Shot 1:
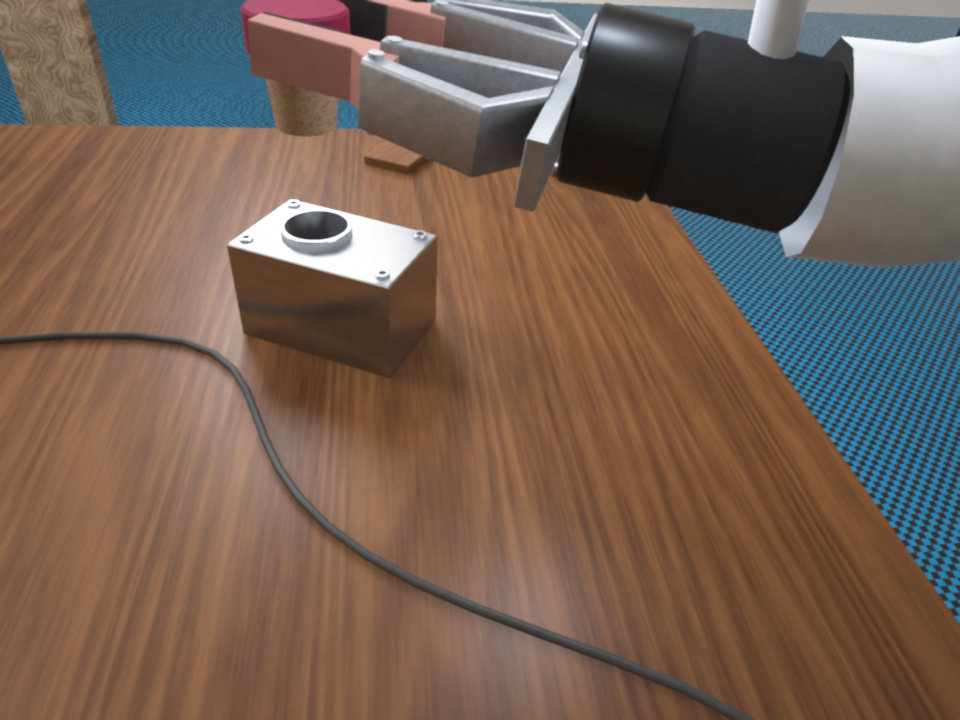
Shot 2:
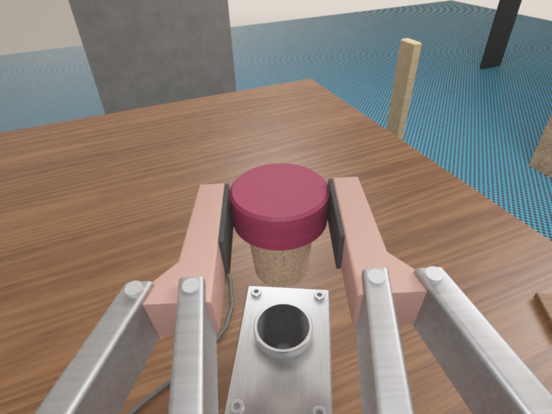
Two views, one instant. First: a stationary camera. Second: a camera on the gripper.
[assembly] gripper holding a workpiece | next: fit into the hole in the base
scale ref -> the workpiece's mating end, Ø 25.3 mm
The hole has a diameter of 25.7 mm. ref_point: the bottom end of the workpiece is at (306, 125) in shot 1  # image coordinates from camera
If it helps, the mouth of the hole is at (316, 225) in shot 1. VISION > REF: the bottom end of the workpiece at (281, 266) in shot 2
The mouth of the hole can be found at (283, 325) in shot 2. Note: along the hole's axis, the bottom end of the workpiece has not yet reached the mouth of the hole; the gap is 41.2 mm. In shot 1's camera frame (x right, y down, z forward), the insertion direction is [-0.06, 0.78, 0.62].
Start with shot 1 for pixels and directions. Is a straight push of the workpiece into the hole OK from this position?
Yes. It's lined up and straight, so slide it straight in.
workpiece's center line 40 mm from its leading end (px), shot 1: (295, 7)
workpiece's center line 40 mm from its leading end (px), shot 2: (279, 188)
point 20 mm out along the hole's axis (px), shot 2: (282, 298)
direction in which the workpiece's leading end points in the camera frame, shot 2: [0.03, 0.79, 0.61]
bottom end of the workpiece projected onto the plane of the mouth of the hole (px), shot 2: (283, 325)
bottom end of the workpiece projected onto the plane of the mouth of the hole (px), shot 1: (316, 224)
